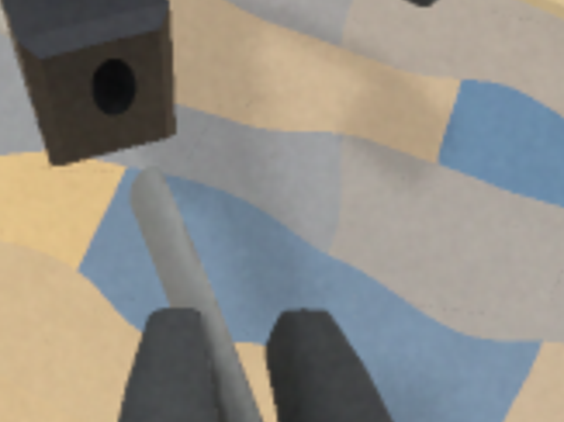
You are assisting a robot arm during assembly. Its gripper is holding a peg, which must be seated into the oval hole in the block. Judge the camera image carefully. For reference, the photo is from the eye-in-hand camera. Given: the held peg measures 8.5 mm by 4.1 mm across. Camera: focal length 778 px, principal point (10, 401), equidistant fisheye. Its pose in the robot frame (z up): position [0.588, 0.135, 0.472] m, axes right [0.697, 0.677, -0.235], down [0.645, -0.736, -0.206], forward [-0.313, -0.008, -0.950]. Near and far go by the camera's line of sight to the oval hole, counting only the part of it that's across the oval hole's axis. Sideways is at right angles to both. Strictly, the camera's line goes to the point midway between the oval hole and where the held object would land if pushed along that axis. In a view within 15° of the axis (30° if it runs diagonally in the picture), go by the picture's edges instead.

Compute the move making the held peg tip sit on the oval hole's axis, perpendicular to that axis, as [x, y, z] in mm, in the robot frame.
[-0.7, 0.6, 7.7]
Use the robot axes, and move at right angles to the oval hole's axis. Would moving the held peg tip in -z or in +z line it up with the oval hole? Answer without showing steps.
+z
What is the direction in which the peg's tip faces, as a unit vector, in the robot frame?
[-0.86, 0.50, -0.11]
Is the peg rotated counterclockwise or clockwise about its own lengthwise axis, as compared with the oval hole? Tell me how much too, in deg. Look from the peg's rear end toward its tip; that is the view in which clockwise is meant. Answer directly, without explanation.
11° clockwise
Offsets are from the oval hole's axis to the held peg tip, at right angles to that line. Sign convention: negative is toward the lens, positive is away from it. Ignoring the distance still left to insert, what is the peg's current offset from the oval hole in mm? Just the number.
7.7
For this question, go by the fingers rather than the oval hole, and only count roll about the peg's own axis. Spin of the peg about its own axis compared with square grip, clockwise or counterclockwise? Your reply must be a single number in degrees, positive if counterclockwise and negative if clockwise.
-1
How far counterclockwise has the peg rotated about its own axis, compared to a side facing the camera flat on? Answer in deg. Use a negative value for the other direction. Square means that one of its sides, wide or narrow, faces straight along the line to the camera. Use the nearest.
-22
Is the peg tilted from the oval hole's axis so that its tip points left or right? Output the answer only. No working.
left
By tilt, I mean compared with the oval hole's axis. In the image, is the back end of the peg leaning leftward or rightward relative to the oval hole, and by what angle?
Rightward, 2°
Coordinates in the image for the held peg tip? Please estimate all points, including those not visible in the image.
(146, 189)
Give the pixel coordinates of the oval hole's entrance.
(114, 88)
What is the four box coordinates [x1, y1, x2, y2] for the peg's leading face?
[128, 165, 163, 210]
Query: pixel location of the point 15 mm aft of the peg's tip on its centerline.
(191, 299)
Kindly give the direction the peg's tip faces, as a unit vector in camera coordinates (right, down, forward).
[-0.24, -0.90, 0.37]
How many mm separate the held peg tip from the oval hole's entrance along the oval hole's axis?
9.4 mm
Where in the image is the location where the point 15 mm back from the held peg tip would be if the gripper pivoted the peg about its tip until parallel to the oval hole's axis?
(186, 300)
